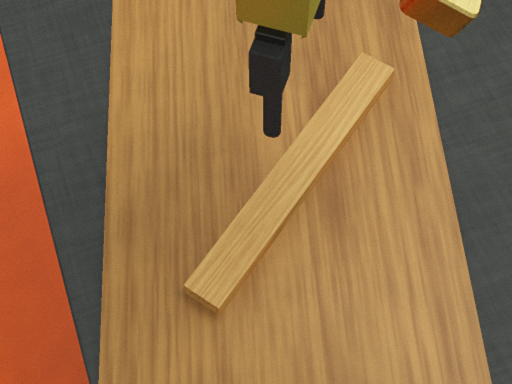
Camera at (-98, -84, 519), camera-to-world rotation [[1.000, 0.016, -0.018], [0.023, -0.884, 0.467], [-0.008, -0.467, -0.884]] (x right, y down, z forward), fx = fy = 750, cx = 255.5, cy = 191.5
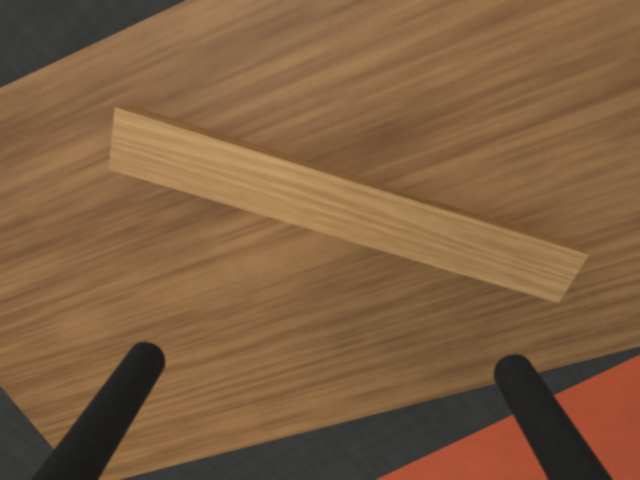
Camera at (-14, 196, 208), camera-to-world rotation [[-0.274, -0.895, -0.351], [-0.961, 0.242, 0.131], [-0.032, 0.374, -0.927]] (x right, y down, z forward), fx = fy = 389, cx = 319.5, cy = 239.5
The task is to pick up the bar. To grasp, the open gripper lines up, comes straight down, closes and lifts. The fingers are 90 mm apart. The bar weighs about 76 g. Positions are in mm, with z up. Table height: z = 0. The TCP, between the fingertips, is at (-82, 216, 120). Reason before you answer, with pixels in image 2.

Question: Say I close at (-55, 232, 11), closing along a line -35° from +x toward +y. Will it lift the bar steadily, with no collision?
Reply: Open fingertips: (263, 260) and (314, 99)
Their height above the table: 11 mm
Way in: clear.
The fingers overlap it by 5 mm from their tips.
Width at the pads: 30 mm
Once gripped, the pads press on it head-on.
Weight: about 76 g
Center of mass: (353, 208), 37 mm horizontally from the middle of where it's gripped
The pads can hold that.
Answer: Yes.
